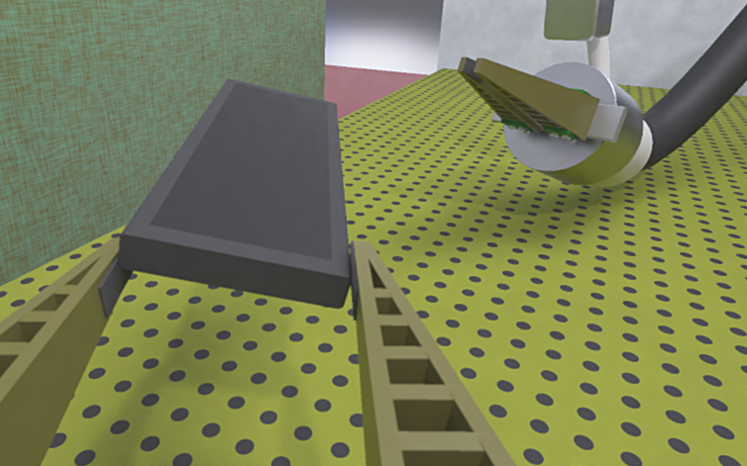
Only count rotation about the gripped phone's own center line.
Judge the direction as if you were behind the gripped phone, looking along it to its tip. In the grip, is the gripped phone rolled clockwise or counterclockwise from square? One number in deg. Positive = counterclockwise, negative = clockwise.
-12

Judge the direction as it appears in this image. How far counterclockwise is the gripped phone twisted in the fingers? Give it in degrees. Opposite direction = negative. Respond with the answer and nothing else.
-12

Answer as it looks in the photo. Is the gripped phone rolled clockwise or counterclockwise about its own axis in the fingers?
clockwise
